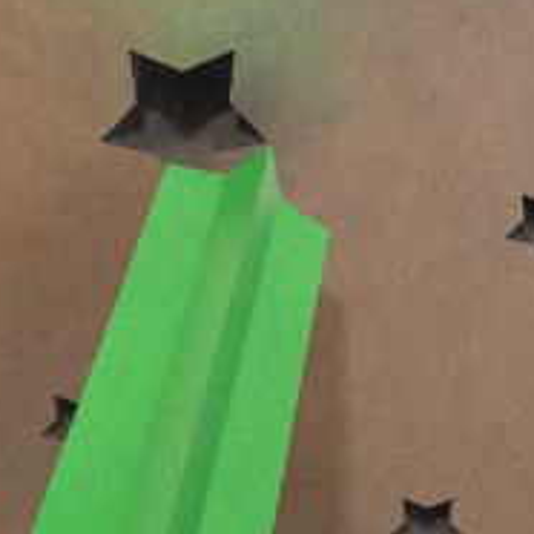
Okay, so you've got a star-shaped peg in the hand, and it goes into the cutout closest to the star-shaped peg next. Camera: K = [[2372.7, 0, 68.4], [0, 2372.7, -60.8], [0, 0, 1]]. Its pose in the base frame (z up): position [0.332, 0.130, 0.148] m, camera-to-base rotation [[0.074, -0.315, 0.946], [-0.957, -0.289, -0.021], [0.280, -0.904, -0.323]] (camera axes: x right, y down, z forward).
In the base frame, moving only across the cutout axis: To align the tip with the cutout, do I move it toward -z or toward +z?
+z
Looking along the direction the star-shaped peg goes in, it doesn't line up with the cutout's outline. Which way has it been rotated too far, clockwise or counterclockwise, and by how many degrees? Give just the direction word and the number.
counterclockwise 14
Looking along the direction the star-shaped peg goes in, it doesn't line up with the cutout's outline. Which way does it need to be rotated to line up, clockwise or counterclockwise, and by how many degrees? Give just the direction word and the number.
clockwise 14
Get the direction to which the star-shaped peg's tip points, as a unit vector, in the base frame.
[0.99, -0.11, 0.02]
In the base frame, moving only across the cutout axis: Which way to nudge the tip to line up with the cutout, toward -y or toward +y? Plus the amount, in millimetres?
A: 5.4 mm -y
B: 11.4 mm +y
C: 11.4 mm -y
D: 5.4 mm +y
D
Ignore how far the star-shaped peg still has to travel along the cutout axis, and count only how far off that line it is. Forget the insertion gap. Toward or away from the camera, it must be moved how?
Toward the camera
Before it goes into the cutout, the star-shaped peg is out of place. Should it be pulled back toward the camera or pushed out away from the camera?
Pulled back
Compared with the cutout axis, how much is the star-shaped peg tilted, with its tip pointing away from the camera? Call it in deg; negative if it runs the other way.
0
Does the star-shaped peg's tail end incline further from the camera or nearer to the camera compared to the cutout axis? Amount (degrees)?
0 degrees
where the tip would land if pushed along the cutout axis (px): (239, 162)
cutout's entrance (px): (183, 116)
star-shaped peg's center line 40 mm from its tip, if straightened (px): (234, 507)
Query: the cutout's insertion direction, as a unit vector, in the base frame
[1.00, 0.00, 0.00]
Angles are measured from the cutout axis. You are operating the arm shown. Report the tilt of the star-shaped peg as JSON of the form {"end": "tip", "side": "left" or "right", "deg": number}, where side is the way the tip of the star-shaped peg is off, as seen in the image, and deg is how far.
{"end": "tip", "side": "right", "deg": 6}
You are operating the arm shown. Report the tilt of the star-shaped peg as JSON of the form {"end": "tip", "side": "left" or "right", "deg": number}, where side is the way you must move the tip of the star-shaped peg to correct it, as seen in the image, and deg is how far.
{"end": "tip", "side": "left", "deg": 6}
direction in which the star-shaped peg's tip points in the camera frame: [0.18, -0.30, 0.94]
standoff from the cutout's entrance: 10.6 mm
